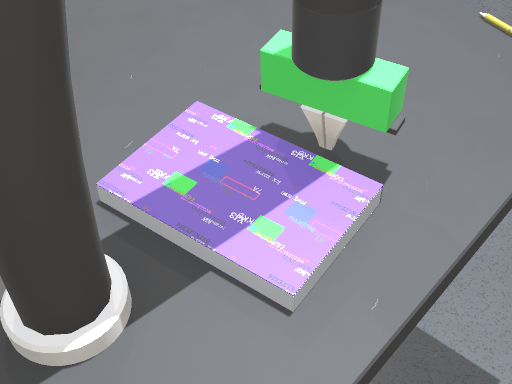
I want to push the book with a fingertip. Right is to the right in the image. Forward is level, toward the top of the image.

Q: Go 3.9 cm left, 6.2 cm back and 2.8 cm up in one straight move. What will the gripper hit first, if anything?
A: The book
